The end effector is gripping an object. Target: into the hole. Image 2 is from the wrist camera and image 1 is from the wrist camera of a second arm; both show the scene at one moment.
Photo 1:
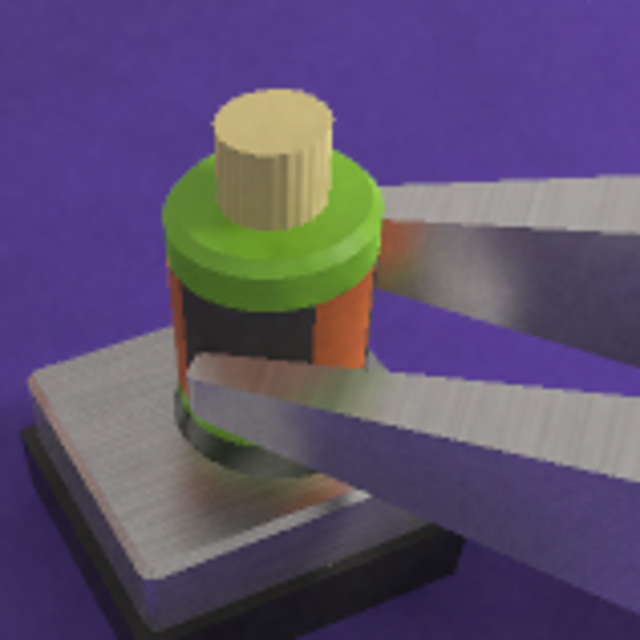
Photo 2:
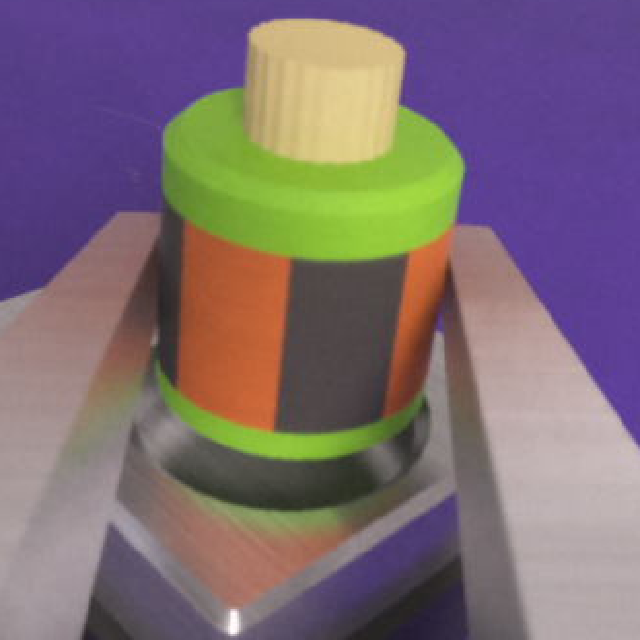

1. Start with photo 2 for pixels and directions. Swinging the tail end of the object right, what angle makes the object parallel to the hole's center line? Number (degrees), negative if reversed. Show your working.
Lower end at x=291, y=382
50 mm back along its center line: x=326, y=56
If it were straight, that would be at x=335, y=60
The difference has a component of 10.3 px left
At about 8.07 px/mm, that's 10.3 / 8.07 = 1.3 mm
Its tail end leans asin(1.3 / 50) = 1° that way, so its lower end points right
Answer: +1
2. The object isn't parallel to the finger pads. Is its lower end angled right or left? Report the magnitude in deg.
left, 4 deg
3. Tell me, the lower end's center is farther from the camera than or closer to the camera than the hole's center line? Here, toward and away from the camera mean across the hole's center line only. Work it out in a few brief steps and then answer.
Photo 2: lower end at x=291, y=382, hole at x=280, y=400
Photo 1: lower end at x=271, y=388, hole at x=278, y=402
Let g be the gap along the axis, d the offset away from photo 2's camera, and s the offset to the right in photo 2
s ≈ 1.3 mm
In photo 2 it looks 2.9 mm out along the axis: 0.79 g + 0.62 d = 2.9
In photo 1 it looks -1.6 mm across the axis (right is positive): -0.96 d + 0.27 s = -1.6
Solving: g = 2.1 mm, d = 2.0 mm
Answer: farther
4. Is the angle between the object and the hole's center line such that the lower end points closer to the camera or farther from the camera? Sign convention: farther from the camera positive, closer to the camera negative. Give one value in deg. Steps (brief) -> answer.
Lower end at x=291, y=382
50 mm back along its center line: x=326, y=56
If it were straight, that would be at x=335, y=60
The difference has a component of 3.3 px farther from the camera
At about 2.73 px/mm, that's 3.3 / 2.73 = 1.2 mm
Its tail end leans asin(1.2 / 50) = 1° that way, so its lower end points closer to the camera
Answer: -1
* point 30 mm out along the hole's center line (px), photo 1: x=285, y=266
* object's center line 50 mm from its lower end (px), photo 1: x=272, y=132
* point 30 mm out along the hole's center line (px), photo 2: x=303, y=221
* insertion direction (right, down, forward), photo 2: [-0.16, 0.86, 0.48]
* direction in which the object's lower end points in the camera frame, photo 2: [-0.14, 0.88, 0.46]
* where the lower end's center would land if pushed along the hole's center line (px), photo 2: x=290, y=393
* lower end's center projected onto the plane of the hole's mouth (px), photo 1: x=271, y=396
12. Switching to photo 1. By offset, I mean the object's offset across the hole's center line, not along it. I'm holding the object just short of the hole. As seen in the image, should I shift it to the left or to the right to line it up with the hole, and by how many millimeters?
To the right, 1.6 mm
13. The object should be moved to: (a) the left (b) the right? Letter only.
b
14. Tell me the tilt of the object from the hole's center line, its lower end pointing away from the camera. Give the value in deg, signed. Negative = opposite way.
+1
